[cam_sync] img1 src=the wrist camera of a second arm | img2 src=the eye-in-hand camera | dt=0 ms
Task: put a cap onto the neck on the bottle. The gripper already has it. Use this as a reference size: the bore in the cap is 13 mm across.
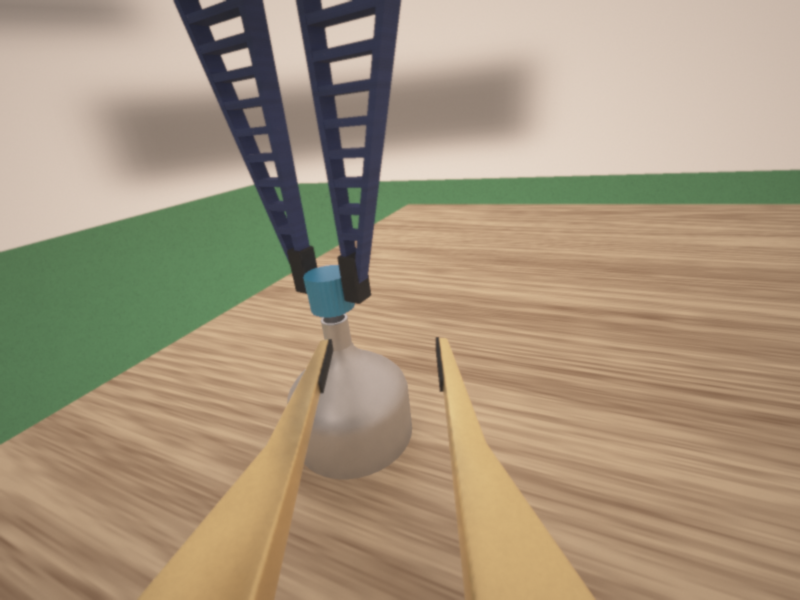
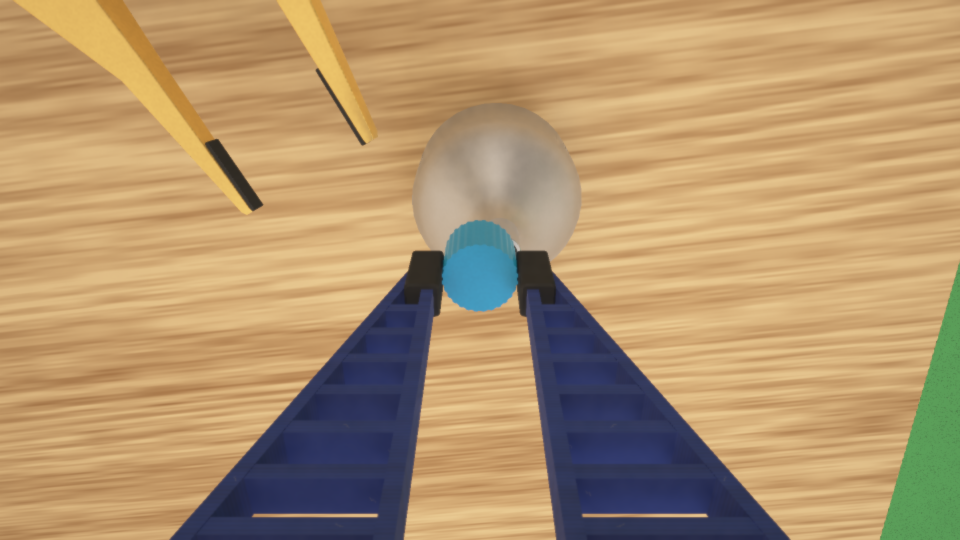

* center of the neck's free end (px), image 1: (334, 318)
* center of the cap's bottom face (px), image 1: (333, 307)
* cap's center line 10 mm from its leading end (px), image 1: (329, 284)
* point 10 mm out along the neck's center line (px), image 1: (330, 297)
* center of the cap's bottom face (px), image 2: (480, 252)
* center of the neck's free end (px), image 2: (500, 255)
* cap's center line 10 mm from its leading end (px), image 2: (480, 269)
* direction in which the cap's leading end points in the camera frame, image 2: [0.00, -0.45, 0.89]
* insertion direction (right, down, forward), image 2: [0.00, -0.45, 0.89]
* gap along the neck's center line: 9 mm
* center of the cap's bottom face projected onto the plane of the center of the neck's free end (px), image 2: (480, 238)
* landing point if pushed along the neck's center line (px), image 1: (336, 326)
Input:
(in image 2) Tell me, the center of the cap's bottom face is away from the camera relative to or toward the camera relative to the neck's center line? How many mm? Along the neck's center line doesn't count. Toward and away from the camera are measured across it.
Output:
5 mm toward
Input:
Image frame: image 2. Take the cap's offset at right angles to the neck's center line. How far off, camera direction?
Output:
5 mm too close to the camera.
